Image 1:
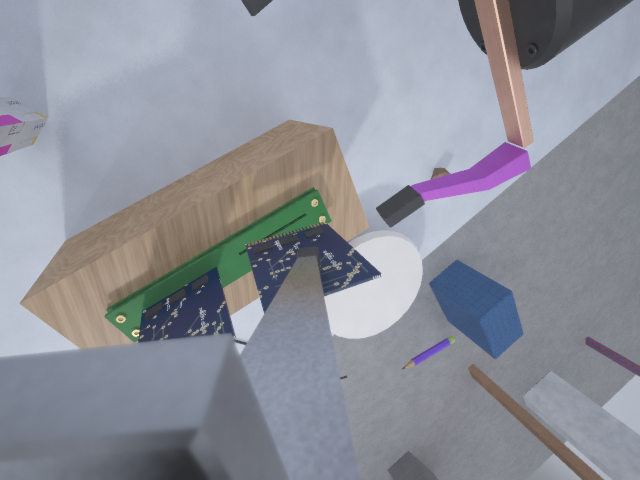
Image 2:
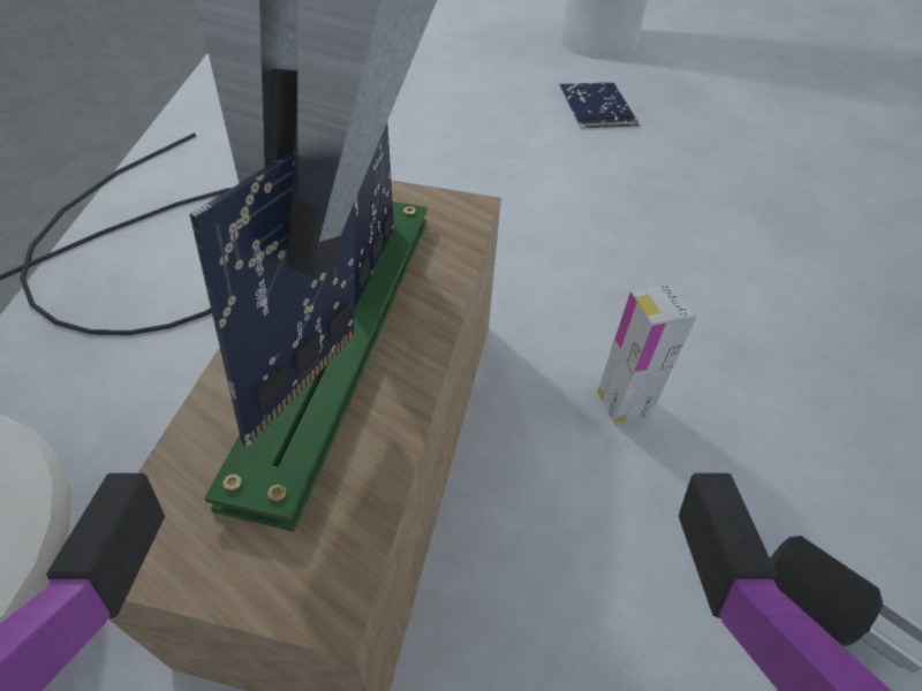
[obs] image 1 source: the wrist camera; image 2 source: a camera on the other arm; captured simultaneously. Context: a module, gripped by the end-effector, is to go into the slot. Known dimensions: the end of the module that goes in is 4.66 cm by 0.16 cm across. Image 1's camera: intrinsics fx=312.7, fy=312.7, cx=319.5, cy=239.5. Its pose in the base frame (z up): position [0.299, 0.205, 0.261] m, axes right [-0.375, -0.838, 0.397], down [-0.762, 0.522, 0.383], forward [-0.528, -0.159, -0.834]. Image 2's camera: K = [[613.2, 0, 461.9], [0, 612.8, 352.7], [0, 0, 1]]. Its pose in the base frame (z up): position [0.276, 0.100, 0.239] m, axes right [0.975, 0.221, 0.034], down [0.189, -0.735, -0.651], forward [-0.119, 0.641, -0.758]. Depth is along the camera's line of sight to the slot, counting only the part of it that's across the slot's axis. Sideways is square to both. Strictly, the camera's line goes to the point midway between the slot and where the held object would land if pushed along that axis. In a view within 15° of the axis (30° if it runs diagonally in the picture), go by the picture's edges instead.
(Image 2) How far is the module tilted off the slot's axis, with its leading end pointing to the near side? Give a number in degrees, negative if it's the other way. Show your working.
Leading end at (303, 386)
50 mm back along its center line: (289, 237)
If it were straight, that would be at (264, 241)
The difference has a component of 0.7 px to the far side
At about 2.97 px/mm, that's 0.7 / 2.97 = 0.2 mm
Its tail end leans asin(0.2 / 50) = 0° that way
Answer: 0

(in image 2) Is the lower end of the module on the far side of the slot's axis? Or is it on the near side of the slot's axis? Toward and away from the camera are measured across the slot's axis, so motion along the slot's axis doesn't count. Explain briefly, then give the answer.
Image 2: leading end at (303, 386), slot at (307, 398)
Image 1: leading end at (286, 233), slot at (273, 233)
Let g be the gap along the axis, d the offset away from image 2's camera, and s the offset to the right in image 2
s ≈ -0.4 mm
In image 2 it looks 3.6 mm out along the axis: 0.61 g + 0.79 d = 3.6
In image 1 it looks 5.8 mm across the axis (right is positive): -0.88 d - 0.47 s = 5.8
Solving: g = 14.2 mm, d = -6.4 mm
Answer: Near side

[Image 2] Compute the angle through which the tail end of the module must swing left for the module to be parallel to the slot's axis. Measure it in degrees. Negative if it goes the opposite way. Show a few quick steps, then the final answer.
Leading end at (303, 386)
50 mm back along its center line: (289, 237)
If it were straight, that would be at (264, 241)
The difference has a component of 25.7 px right
At about 4.86 px/mm, that's 25.7 / 4.86 = 5.3 mm
Its tail end leans asin(5.3 / 50) = 6° that way, so its leading end points left
Answer: 6

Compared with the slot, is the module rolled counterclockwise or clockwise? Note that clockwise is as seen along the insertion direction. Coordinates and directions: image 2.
Clockwise
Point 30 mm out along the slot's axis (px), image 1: (289, 254)
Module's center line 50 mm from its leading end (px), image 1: (311, 272)
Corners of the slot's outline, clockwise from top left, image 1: (238, 253), (305, 212), (306, 215), (240, 255)
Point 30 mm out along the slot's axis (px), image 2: (289, 330)
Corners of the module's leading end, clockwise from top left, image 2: (348, 335), (353, 337), (248, 447), (243, 444)
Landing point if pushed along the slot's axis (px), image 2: (311, 415)
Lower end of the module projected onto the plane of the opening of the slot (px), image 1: (278, 225)

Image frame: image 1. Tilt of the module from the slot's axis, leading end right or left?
Right

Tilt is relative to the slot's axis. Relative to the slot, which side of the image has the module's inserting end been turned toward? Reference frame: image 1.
Right

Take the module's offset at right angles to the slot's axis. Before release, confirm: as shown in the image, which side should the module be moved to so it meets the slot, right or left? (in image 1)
Left

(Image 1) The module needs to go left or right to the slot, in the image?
Left
